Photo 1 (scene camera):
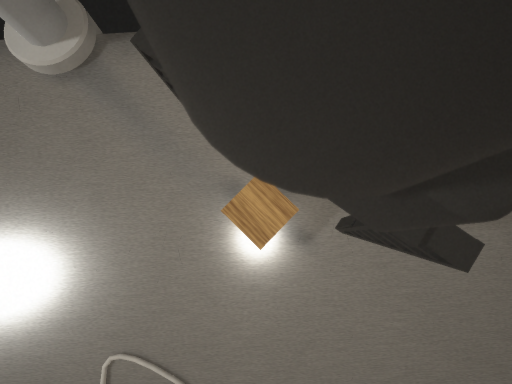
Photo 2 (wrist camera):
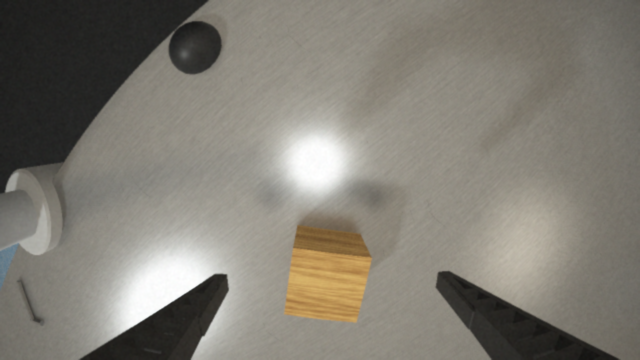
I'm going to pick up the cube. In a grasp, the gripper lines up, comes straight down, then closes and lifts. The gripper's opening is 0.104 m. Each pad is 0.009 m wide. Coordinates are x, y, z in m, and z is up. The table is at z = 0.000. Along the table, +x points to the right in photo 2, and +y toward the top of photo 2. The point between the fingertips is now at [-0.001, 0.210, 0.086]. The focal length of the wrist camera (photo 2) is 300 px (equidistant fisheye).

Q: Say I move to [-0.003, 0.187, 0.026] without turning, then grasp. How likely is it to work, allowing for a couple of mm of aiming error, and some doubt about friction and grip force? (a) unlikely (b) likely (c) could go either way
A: b

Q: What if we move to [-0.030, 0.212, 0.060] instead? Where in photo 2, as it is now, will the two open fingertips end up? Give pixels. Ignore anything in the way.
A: [192, 256] and [372, 260]

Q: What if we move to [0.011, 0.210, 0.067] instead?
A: [259, 267] and [443, 263]

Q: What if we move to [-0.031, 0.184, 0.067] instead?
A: [193, 302] and [369, 308]

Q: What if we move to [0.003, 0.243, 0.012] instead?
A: [259, 190] and [407, 190]

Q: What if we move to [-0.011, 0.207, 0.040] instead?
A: [232, 253] and [395, 254]

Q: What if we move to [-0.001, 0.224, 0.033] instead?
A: [248, 225] and [408, 225]

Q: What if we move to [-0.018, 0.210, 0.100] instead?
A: [186, 293] and [413, 296]

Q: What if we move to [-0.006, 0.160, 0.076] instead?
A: [236, 346] and [411, 344]
